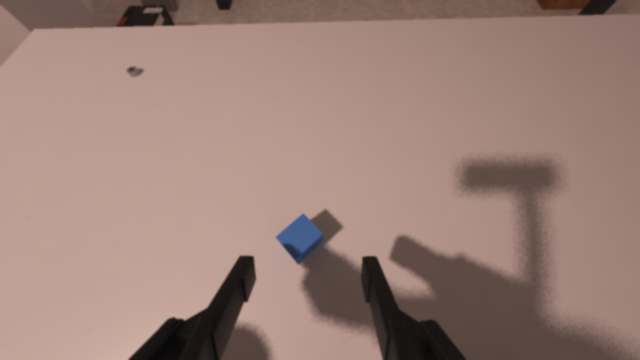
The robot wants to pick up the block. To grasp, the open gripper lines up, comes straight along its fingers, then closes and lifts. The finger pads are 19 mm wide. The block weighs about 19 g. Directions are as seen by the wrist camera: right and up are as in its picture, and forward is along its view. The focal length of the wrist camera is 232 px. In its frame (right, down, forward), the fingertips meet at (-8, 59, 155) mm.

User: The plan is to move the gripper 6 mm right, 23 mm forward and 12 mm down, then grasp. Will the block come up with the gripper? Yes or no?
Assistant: No

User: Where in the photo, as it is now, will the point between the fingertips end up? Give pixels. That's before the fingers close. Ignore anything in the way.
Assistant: (318, 272)

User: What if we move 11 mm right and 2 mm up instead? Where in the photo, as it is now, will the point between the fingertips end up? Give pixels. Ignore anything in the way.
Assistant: (324, 264)

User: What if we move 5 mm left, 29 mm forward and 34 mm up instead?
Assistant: (304, 210)

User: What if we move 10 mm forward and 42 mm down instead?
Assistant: (308, 321)

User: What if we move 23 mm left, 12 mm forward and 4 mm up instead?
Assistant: (276, 256)

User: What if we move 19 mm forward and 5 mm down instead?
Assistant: (309, 264)

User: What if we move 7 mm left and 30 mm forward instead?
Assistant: (301, 253)

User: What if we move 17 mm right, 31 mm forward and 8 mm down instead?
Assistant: (331, 263)
